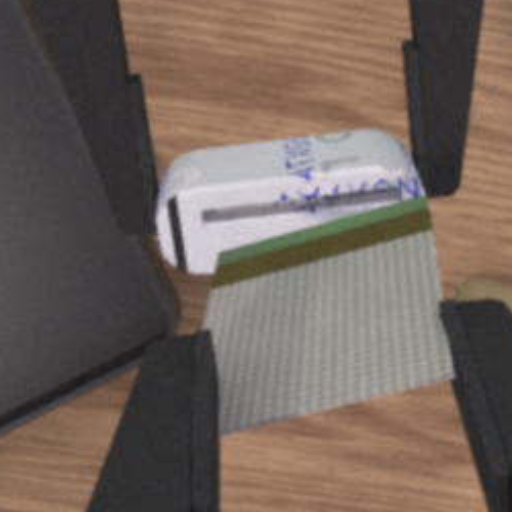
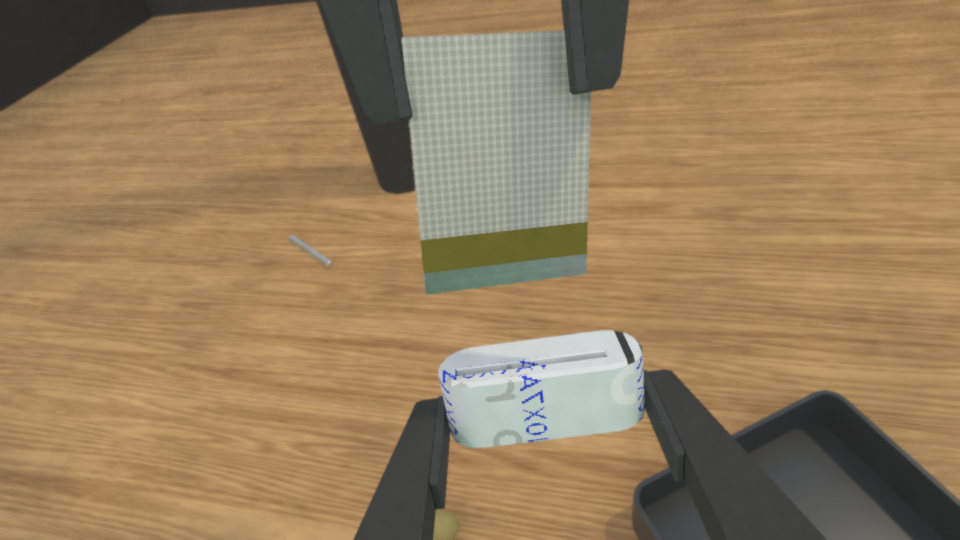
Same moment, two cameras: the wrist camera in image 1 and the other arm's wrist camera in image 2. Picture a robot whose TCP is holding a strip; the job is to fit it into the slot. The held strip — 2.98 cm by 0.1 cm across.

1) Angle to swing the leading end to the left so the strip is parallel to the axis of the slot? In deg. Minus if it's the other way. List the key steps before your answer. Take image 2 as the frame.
Leading end at (507, 282)
30 mm back along its center line: (502, 111)
If it were straight, that would be at (483, 112)
The difference has a component of 19.1 px to the right
At about 6.25 px/mm, that's 19.1 / 6.25 = 3.1 mm
Its back end leans asin(3.1 / 30) = 6° that way, so its leading end points to the left
So: -6
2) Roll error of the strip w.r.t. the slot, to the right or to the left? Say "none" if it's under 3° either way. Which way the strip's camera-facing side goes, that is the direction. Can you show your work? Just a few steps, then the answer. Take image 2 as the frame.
Across its leading end, its midline runs from (427, 293) to (584, 273)
Matched to the slot, that would run from (426, 286) to (588, 279)
So it's rolled about 12° to the right
So: right
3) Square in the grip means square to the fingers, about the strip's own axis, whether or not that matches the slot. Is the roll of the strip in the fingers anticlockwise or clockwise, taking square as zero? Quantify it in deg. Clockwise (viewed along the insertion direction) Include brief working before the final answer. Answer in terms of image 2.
Across its leading end, its midline runs from (427, 293) to (584, 273)
Square in the fingers, that would run from (426, 286) to (588, 279)
So it's rolled about 12° anticlockwise
So: anticlockwise, 12°
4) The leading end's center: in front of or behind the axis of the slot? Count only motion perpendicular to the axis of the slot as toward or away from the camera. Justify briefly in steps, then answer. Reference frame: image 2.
Image 2: leading end at (507, 282), slot at (530, 362)
Image 1: leading end at (321, 227), slot at (301, 206)
Let g be the gap along the axis, d the offset away from image 2's camera, and s the offset to the right in image 2
s ≈ -2.3 mm
In image 2 it looks 14.7 mm out along the axis: 0.85 g + 0.53 d + 0.01 s = 14.7
In image 1 it looks 3.2 mm out along the axis: 0.43 g + 0.9 d - 0.02 s = 3.2
Solving: g = 21.6 mm, d = -6.8 mm
So: in front
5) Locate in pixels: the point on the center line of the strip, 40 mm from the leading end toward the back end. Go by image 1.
(313, 402)
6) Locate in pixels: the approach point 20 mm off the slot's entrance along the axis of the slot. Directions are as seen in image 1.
(310, 267)
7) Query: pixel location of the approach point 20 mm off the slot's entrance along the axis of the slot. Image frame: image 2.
(518, 274)
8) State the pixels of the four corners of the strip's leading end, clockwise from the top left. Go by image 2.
(426, 292), (583, 272), (585, 274), (427, 294)
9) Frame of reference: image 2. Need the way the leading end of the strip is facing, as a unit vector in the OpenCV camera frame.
[0.04, 0.92, 0.39]
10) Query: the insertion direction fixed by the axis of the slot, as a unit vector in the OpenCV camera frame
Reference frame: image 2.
[0.14, 0.91, 0.39]
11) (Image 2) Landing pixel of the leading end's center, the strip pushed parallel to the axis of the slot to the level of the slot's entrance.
(522, 382)
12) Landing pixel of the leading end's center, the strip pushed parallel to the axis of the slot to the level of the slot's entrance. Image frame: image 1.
(310, 164)
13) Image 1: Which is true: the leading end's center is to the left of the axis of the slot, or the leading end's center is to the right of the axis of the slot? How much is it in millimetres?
right, 2.5 mm
